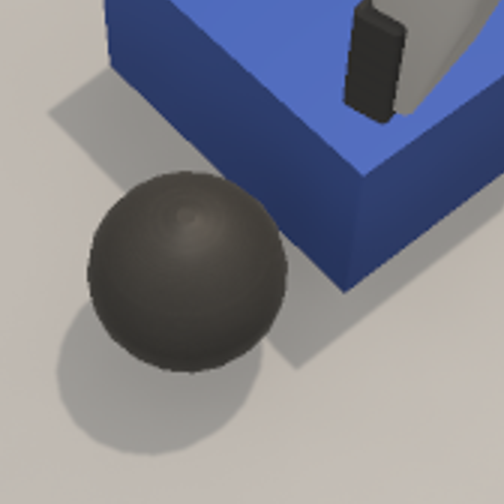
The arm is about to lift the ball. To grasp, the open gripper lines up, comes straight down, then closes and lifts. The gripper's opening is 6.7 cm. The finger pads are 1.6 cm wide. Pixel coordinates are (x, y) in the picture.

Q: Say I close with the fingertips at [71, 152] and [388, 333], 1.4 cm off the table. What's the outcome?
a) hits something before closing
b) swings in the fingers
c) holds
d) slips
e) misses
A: c
